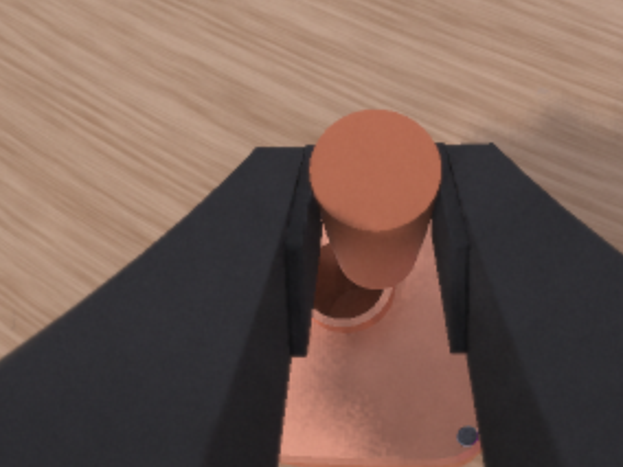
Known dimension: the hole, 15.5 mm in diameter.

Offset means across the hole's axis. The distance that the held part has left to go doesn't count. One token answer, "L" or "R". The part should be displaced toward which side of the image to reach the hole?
L
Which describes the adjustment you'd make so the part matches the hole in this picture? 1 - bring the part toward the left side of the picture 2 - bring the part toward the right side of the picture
1
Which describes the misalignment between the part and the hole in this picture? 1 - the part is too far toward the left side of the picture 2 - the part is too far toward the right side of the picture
2
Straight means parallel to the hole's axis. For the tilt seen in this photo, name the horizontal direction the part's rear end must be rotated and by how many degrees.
Left, 4°
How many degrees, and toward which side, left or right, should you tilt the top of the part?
4 degrees, left
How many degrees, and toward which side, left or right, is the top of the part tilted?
4 degrees, right
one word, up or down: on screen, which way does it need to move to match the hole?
up
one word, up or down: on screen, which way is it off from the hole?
down
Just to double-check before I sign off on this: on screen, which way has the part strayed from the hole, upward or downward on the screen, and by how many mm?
Downward, 1.6 mm
